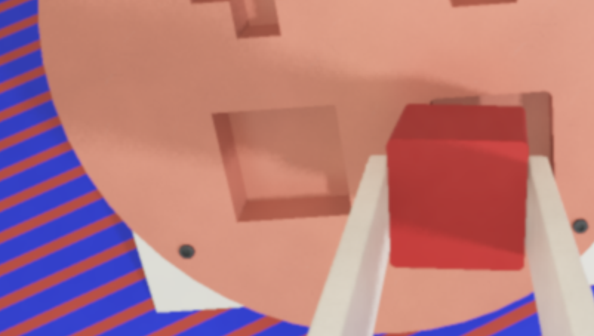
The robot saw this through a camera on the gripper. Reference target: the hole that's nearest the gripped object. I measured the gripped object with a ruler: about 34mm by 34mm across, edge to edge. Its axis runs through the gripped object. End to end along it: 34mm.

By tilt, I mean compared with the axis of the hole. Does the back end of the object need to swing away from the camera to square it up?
Yes

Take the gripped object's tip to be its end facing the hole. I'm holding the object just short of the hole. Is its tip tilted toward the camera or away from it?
Away from the camera.

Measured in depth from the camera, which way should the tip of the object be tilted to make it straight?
Toward the camera

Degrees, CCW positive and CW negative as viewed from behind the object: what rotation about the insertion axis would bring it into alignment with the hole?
5°

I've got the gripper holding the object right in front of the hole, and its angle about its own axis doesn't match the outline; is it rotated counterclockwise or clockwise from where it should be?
It's rotated 5° clockwise from where it should be.

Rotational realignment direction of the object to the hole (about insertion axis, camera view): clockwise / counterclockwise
counterclockwise

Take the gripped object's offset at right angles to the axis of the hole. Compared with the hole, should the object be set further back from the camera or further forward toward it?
Further forward

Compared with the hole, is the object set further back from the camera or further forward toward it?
Further back

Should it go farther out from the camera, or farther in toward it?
Farther in toward the camera, 1 mm.

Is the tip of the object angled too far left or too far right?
Too far right

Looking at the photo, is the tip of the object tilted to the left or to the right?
To the right.

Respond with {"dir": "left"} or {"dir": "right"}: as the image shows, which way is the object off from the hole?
{"dir": "left"}
